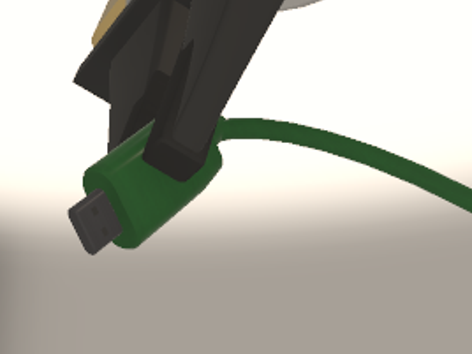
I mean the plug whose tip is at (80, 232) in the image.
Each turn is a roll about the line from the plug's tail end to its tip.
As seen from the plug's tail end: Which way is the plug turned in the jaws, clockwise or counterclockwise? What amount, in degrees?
counterclockwise, 22 deg

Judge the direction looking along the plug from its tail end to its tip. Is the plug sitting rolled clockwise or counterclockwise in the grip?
counterclockwise

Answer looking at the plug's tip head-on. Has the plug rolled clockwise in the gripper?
yes

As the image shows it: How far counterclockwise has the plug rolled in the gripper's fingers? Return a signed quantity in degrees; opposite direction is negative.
-22
